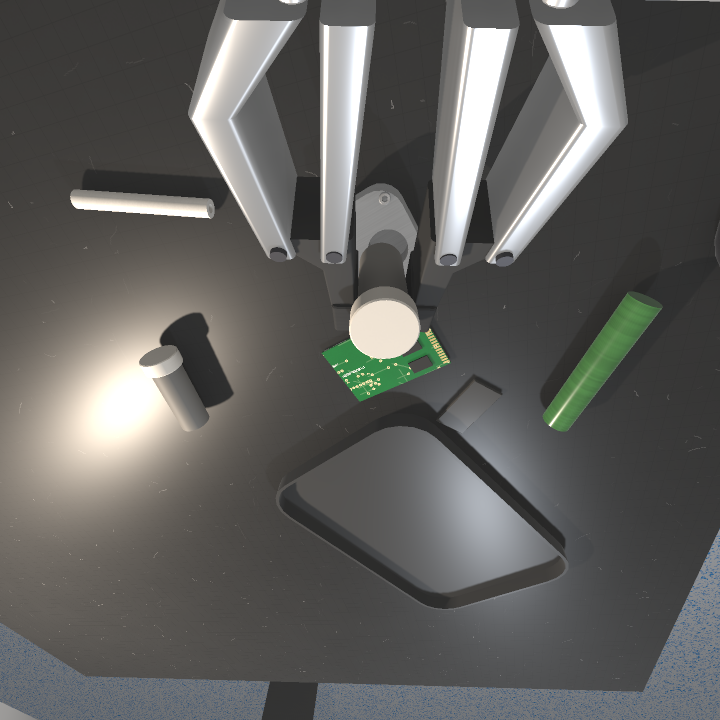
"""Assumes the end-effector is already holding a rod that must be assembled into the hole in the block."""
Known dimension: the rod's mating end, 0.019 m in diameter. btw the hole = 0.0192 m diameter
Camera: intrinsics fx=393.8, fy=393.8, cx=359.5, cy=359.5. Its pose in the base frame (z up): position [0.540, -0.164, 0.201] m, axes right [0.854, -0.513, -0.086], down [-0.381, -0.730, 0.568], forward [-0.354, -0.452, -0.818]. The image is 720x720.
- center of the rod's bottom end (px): [380, 263]
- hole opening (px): [388, 249]
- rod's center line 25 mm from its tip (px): [382, 288]
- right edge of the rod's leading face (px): [402, 265]
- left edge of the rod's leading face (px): [359, 262]
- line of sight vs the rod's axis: 22°
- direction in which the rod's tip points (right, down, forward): [0.02, -0.59, 0.81]
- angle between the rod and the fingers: 58°
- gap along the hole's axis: 17.6 mm
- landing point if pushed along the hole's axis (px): [382, 250]
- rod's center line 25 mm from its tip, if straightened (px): [378, 287]

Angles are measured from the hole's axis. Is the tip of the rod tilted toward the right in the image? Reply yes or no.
no

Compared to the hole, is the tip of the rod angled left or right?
Left.

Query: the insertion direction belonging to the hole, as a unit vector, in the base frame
[0.00, 0.00, -1.00]

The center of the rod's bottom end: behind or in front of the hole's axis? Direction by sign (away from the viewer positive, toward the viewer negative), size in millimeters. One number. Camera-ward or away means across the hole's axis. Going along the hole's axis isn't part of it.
0.5

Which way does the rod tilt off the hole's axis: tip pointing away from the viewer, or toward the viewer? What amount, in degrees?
1° toward

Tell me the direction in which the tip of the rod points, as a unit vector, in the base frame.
[-0.04, 0.05, -1.00]
